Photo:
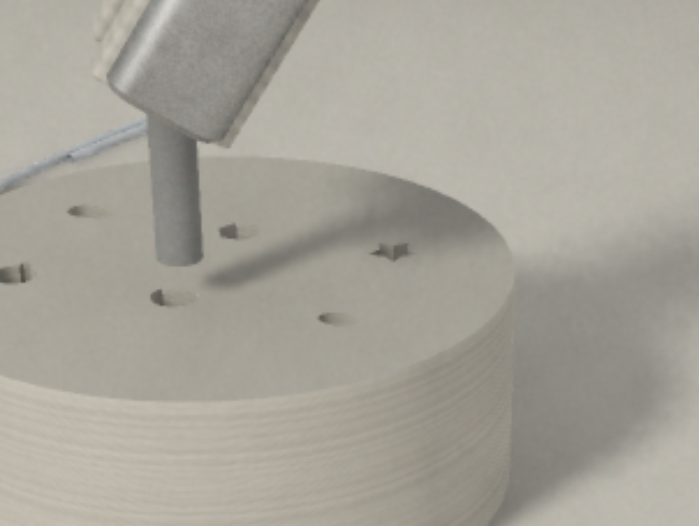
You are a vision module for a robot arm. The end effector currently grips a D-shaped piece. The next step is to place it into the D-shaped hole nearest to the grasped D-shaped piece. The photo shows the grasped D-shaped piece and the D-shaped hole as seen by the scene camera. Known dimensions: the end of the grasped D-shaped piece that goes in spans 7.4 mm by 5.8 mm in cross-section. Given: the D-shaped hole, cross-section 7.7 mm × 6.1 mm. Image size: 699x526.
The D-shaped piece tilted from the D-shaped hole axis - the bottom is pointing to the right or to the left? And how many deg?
Left, 0.5°
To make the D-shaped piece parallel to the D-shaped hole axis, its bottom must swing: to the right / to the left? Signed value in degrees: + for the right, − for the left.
0.5
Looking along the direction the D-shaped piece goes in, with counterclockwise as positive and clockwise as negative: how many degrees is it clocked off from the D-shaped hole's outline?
25.5°
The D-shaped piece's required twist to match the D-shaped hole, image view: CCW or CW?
CW
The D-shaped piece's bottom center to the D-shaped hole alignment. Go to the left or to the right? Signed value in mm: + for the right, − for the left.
-1.3
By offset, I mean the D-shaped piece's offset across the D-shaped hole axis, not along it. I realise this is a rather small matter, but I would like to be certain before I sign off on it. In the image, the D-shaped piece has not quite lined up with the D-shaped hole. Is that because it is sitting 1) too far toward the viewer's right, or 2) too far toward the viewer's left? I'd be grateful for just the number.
1
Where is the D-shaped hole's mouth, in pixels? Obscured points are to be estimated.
[174, 296]
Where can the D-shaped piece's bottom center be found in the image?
[179, 257]
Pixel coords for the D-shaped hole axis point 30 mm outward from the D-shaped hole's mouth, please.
[161, 118]
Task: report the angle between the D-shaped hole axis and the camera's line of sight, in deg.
65.5°
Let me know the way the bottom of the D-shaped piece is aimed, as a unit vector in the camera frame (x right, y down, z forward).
[-0.06, 0.85, 0.52]
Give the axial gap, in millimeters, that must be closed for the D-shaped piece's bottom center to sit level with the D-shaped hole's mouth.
7.1 mm
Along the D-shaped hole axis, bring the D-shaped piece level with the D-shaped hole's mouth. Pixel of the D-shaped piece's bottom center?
[182, 297]
